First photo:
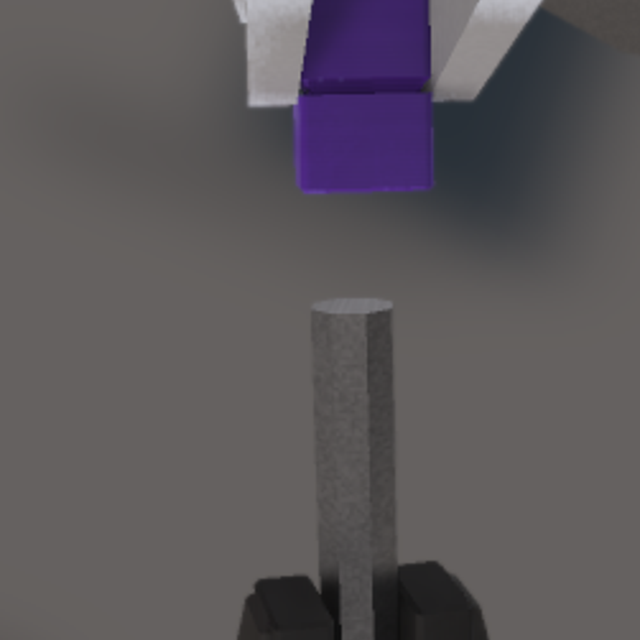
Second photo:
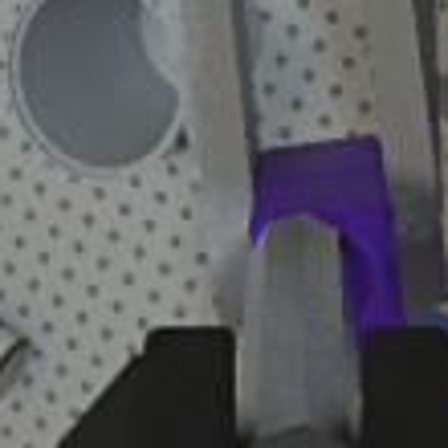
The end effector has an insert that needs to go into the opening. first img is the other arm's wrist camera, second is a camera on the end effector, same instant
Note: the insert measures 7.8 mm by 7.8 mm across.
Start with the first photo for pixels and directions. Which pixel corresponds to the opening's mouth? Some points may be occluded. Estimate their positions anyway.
[362, 188]
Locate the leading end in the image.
[352, 305]
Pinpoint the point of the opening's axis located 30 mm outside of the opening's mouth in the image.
[369, 475]
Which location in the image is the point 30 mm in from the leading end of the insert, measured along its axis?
[359, 589]
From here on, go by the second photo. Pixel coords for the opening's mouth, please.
[327, 281]
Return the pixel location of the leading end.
[298, 262]
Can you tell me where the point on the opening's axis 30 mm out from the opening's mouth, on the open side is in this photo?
[330, 421]
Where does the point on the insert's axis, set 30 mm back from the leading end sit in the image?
[298, 434]
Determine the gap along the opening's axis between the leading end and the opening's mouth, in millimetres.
11 mm
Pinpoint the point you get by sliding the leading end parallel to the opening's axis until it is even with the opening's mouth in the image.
[300, 221]
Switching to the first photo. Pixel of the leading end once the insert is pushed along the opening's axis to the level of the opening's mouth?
[349, 192]
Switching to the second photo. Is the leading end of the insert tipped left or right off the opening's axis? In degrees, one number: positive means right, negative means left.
-1
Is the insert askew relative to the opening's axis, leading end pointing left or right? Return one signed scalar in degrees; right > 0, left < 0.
-1
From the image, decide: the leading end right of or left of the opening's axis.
Left
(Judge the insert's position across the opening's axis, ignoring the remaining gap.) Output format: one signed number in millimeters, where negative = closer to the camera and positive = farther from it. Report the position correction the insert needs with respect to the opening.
5
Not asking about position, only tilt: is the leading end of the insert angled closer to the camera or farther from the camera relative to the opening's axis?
Closer
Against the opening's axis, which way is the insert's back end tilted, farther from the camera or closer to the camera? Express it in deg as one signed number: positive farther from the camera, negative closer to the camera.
3
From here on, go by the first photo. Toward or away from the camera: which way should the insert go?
Away from the camera
